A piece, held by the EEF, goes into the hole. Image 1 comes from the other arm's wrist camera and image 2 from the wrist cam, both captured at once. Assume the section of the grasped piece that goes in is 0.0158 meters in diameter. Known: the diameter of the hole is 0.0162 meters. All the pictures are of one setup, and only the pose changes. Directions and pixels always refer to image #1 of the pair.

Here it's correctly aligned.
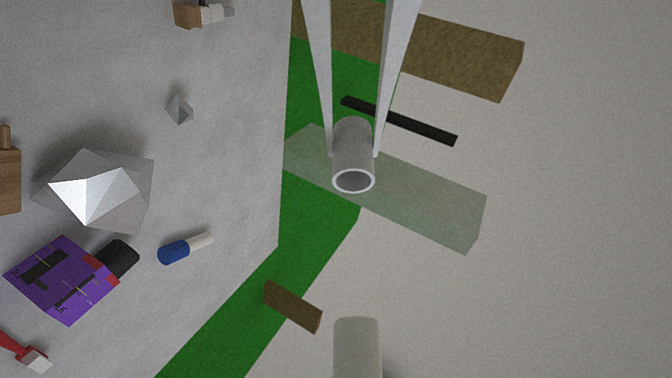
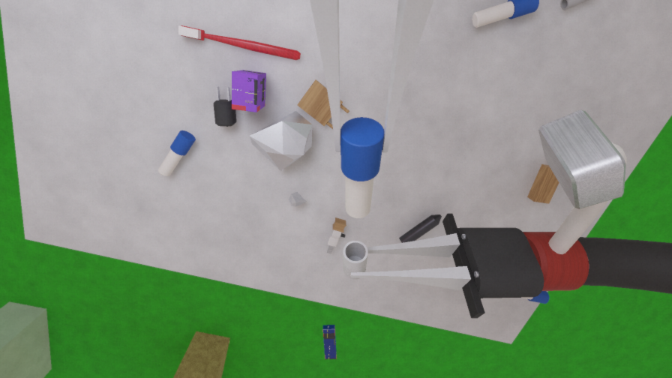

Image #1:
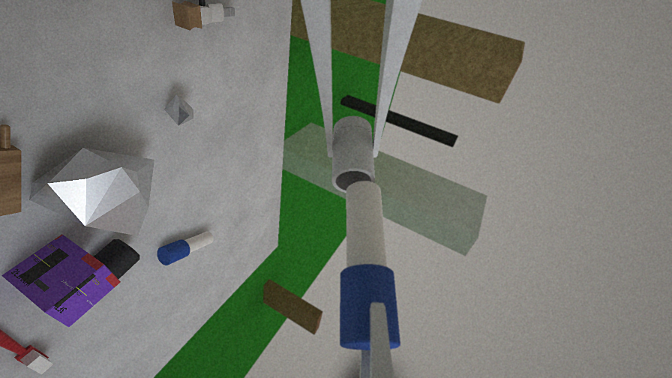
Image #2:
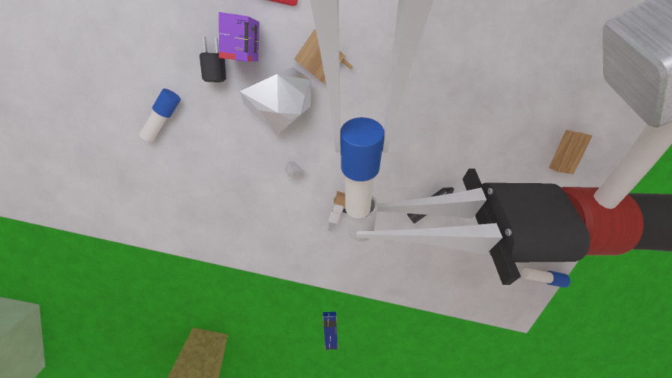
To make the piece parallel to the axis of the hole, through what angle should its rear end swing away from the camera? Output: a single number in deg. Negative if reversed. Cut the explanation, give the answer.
0
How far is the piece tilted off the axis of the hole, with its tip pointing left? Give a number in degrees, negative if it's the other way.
0
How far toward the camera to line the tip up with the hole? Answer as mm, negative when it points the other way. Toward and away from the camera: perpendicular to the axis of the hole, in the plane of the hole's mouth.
3.8
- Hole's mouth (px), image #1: (353, 181)

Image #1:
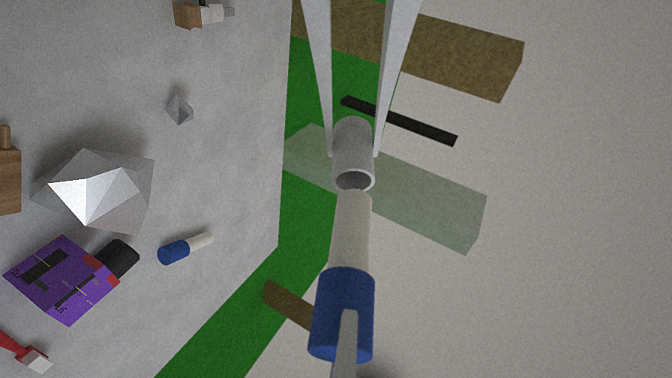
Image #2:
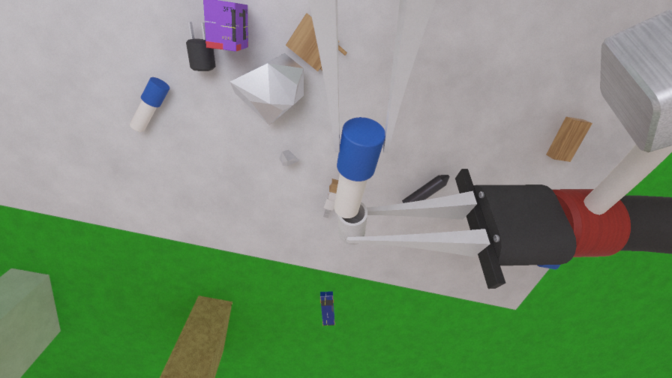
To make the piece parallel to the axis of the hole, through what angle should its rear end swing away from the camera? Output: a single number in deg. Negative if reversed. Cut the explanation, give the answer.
8
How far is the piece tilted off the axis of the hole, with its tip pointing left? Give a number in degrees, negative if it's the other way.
-5
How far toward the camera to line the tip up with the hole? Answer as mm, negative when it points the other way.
4.3
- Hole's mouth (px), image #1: (353, 181)

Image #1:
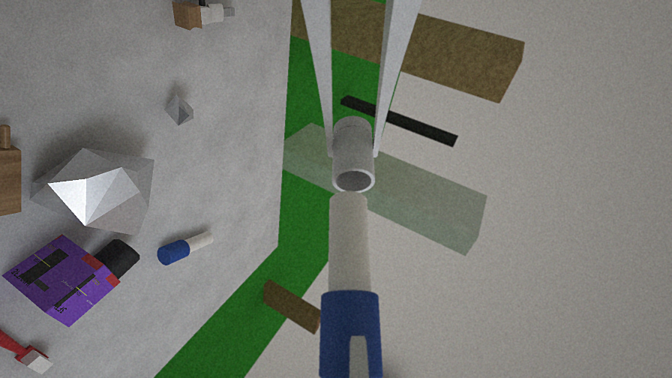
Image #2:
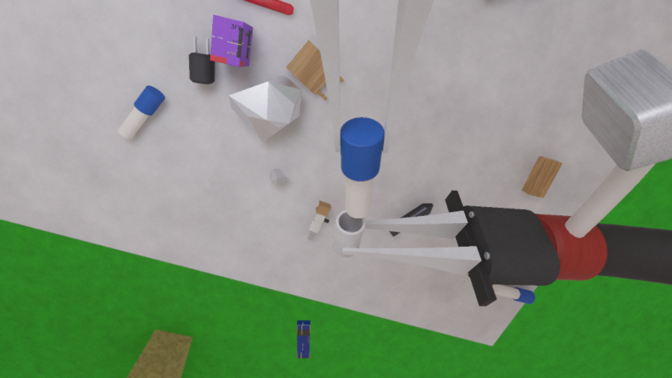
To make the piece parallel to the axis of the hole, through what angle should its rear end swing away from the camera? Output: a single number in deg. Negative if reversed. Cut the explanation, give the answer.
-6
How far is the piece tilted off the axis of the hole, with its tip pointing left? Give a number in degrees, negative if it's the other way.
0
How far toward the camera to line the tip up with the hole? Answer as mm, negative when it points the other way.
-3.7
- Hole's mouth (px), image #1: (353, 181)

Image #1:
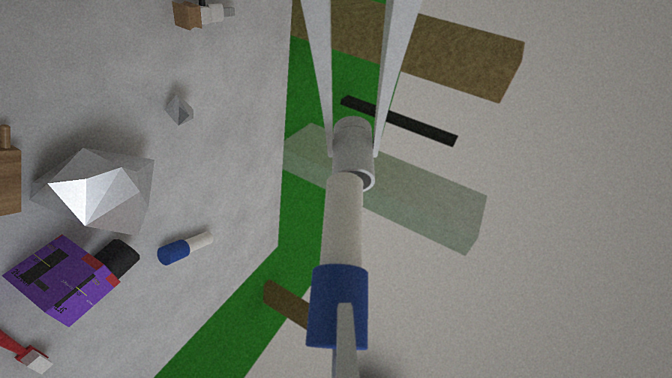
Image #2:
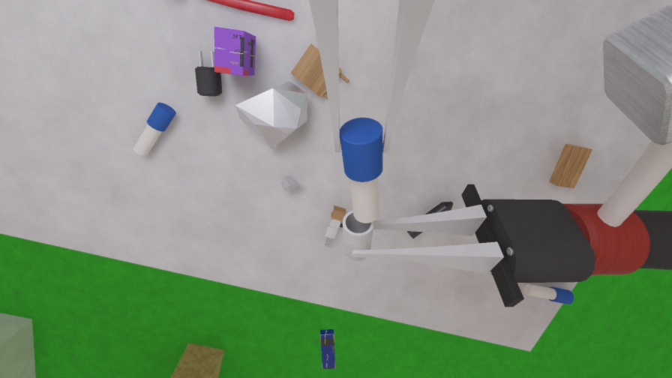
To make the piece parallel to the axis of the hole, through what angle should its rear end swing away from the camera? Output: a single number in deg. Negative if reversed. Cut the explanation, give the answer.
-5
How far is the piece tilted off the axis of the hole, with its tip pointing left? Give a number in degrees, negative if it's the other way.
-3
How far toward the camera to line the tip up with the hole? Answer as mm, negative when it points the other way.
-5.4
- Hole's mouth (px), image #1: (353, 181)
